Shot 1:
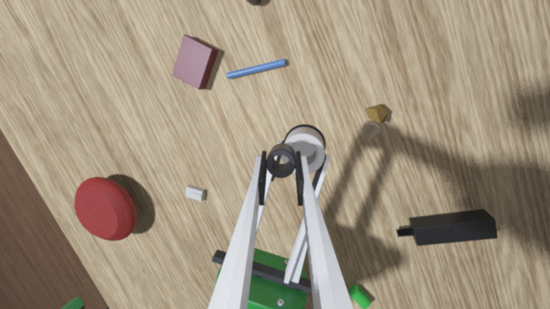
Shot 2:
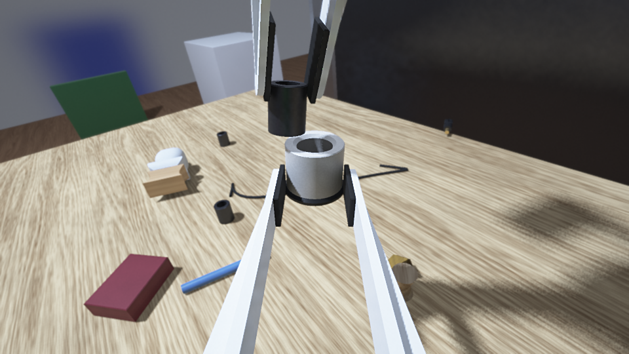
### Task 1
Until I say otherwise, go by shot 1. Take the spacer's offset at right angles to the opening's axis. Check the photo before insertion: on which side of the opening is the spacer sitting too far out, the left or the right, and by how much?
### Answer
The left, 12 mm
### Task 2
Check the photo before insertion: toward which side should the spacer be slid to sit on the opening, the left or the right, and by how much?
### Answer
The right, 12 mm
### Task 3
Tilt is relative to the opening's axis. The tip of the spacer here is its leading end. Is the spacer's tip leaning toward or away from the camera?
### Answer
It's leaning away from the camera.
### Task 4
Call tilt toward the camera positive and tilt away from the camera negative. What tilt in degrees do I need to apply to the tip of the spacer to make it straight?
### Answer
+6°
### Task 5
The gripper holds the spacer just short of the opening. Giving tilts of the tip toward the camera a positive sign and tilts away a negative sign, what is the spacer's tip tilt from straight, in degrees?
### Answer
-6°
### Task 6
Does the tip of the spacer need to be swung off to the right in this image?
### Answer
Yes.
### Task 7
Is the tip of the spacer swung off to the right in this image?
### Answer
No.
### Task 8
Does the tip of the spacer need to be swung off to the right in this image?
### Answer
Yes.
